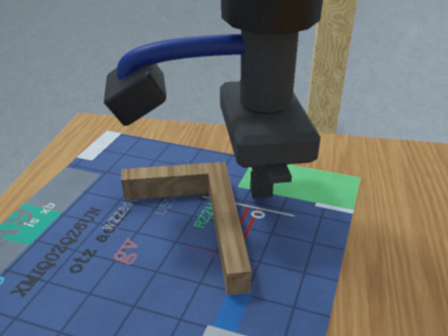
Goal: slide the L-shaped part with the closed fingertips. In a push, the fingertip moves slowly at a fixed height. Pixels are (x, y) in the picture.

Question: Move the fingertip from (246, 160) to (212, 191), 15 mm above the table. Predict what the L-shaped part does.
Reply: It slides, and turns counterclockwise by about 10° (seen from above).
